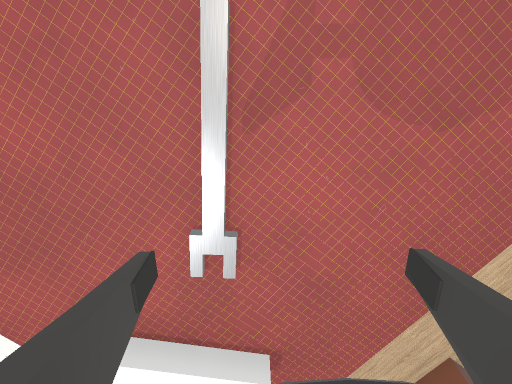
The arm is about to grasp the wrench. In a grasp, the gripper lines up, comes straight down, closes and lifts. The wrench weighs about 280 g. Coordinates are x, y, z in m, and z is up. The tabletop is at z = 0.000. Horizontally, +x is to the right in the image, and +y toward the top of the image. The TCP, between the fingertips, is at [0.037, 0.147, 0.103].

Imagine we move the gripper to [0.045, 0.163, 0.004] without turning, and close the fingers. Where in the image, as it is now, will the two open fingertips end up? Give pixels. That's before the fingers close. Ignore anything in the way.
[206, 167] and [355, 166]

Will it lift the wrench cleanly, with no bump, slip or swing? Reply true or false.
false
